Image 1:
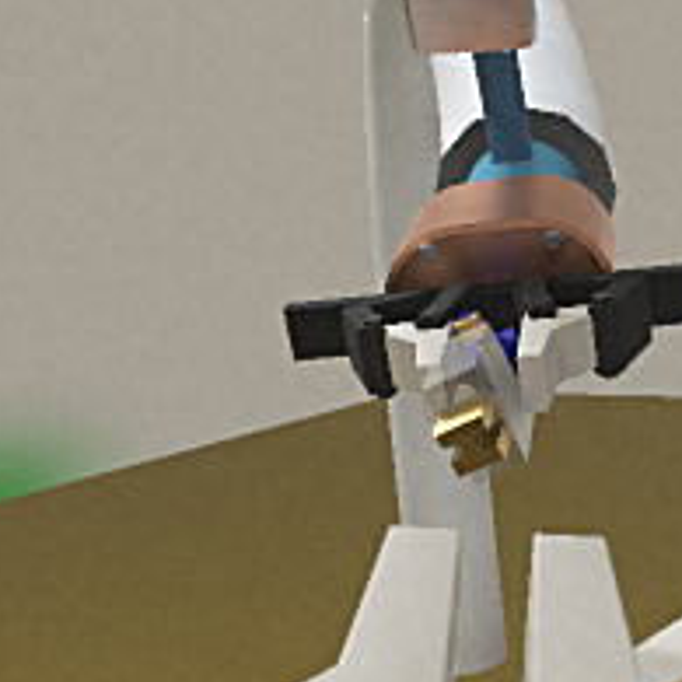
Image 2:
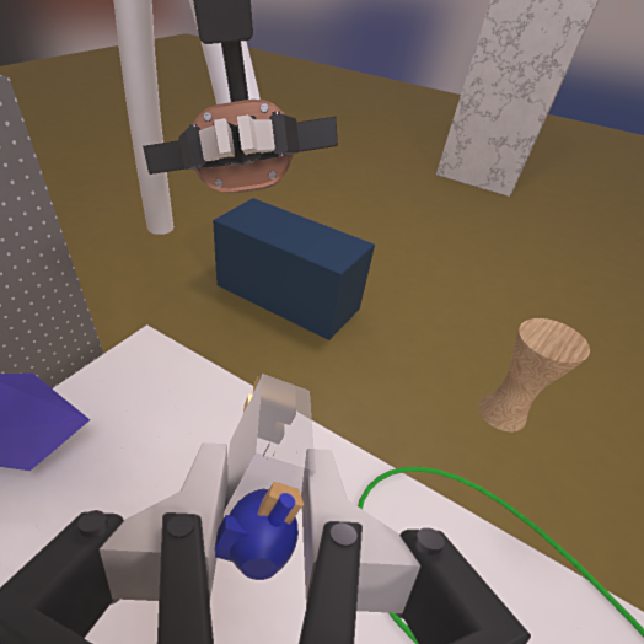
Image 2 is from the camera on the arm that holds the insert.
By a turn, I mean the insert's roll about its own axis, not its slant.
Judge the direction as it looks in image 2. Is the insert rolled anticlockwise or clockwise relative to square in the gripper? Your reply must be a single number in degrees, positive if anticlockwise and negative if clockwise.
-20
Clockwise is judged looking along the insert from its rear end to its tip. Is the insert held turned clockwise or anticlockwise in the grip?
Clockwise
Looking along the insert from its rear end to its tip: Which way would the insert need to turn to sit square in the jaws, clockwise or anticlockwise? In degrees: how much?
20 degrees anticlockwise
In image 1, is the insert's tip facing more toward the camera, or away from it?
Toward
